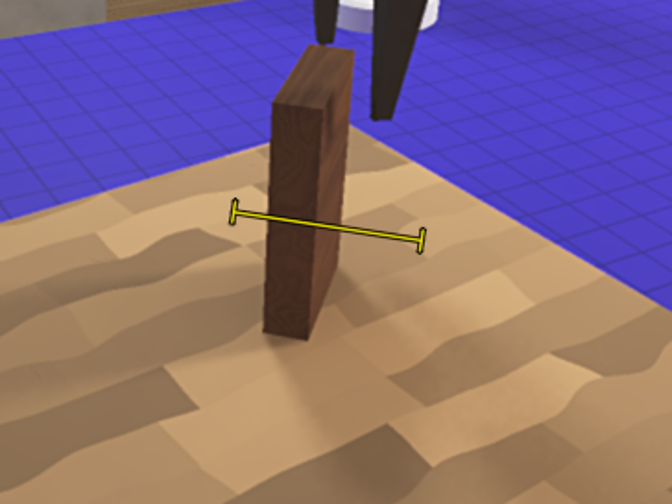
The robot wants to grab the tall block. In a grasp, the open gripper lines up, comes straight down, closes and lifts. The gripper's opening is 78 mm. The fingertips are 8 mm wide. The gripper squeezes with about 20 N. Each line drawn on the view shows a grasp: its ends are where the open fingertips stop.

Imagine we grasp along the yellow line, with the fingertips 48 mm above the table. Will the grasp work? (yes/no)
yes
